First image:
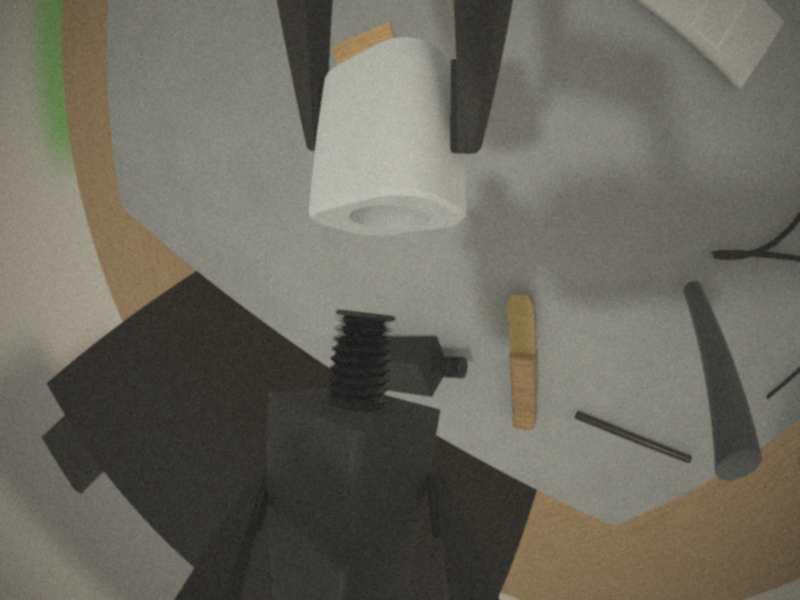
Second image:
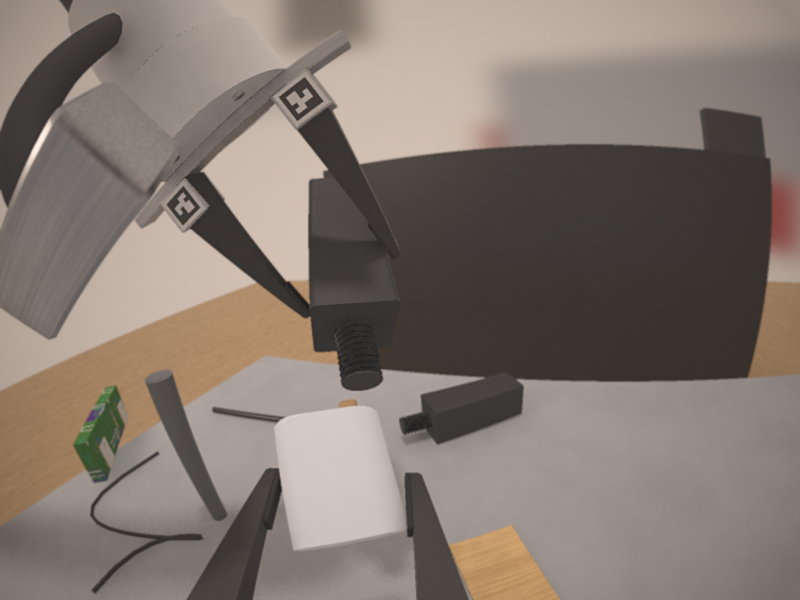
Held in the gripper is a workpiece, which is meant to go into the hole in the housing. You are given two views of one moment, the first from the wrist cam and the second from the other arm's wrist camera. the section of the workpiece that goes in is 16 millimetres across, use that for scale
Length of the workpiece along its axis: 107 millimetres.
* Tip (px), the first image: (365, 312)
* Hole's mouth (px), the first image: (389, 218)
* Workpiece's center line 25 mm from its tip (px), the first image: (355, 408)
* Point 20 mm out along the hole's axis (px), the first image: (385, 317)
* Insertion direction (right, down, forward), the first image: [0.03, -1.00, 0.06]
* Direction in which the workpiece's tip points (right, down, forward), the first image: [0.11, -0.99, 0.06]
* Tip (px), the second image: (362, 382)
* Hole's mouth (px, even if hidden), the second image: (322, 425)
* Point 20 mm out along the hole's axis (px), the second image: (313, 368)
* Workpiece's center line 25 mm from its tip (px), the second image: (353, 325)
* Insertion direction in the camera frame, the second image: [0.26, 0.74, -0.62]
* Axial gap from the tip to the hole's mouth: 18.8 mm
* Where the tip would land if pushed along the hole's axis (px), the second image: (374, 431)
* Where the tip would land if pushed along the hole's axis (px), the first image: (368, 239)

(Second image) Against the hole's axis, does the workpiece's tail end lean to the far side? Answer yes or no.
No

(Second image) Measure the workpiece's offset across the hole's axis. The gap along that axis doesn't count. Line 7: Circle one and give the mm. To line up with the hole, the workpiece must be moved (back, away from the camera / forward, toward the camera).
Forward, toward the camera, 14.5 mm

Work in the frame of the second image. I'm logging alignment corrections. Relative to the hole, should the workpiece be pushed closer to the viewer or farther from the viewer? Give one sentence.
It should be pushed closer to the viewer.
